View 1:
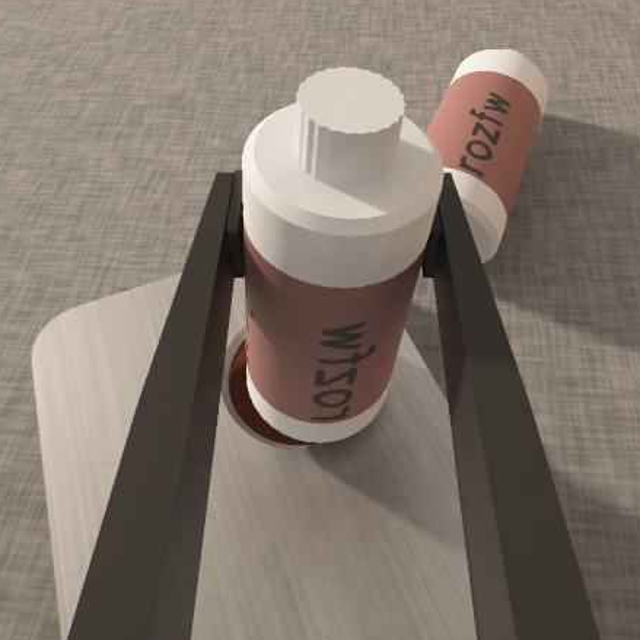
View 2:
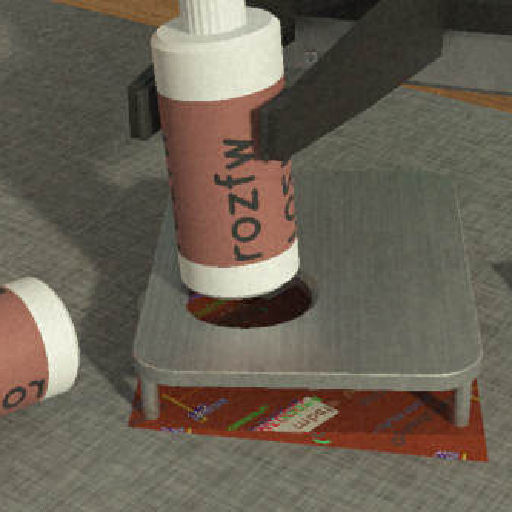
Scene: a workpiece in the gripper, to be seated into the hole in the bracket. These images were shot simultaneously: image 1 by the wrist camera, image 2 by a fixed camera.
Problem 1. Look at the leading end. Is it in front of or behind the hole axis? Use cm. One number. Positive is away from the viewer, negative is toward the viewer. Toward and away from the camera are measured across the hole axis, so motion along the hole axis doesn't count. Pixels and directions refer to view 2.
0.56

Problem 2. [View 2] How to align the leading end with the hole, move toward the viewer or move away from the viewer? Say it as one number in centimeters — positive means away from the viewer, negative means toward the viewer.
-0.56

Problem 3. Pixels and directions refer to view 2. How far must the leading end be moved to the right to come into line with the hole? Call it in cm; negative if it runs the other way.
0.23

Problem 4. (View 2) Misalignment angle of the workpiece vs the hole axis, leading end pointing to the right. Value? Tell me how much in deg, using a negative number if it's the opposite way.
4.0

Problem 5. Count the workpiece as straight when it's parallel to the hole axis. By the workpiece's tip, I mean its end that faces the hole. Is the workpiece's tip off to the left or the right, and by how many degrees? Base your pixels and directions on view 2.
The right, 4.0°

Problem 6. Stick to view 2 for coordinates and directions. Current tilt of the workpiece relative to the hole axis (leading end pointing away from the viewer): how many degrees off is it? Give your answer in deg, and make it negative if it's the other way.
-2.1

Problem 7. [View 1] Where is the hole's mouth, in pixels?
(300, 370)

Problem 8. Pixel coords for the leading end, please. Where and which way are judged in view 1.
(317, 377)

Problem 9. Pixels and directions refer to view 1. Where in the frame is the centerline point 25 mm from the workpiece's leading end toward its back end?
(323, 323)

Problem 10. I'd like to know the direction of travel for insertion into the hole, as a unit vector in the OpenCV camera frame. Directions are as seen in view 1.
[0.00, 0.73, 0.69]

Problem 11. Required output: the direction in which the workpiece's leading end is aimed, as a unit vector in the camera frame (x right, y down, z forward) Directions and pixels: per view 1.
[-0.08, 0.72, 0.69]

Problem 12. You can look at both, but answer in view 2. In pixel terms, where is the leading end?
(240, 274)

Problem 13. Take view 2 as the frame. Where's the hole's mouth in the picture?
(248, 292)

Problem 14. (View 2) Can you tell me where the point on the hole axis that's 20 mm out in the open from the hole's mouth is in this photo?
(246, 235)

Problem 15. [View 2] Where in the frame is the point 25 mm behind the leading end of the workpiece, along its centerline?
(232, 201)

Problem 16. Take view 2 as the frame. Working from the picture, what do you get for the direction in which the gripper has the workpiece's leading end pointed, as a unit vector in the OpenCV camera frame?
[0.17, 0.85, 0.49]

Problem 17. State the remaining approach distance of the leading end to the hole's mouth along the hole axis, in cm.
0.34 cm

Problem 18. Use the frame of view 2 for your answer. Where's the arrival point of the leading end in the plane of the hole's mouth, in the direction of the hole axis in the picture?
(240, 283)

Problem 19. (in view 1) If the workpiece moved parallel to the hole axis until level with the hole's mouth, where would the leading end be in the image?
(317, 383)
